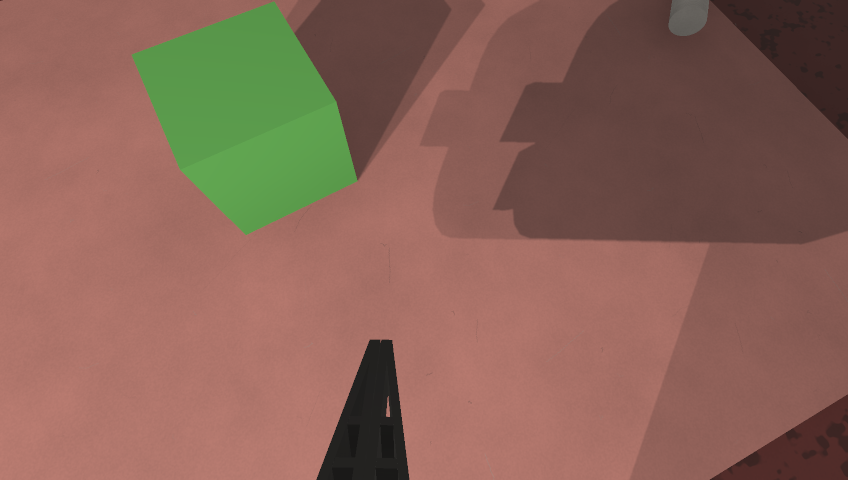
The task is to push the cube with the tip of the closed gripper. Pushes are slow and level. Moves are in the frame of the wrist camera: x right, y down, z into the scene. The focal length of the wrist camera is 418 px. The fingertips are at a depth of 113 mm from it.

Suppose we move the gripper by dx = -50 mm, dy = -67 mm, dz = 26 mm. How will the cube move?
It slides, and turns clockwise by about 10° (seen from above).

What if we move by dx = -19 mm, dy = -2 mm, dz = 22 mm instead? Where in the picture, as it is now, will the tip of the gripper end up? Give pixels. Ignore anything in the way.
[329, 330]

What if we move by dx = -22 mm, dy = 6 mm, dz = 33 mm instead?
[327, 345]

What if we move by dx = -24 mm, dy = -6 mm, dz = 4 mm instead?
[297, 329]

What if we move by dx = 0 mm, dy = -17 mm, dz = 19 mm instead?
[387, 285]

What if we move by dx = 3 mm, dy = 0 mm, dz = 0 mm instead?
[392, 355]

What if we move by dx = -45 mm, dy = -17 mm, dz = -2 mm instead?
[212, 294]
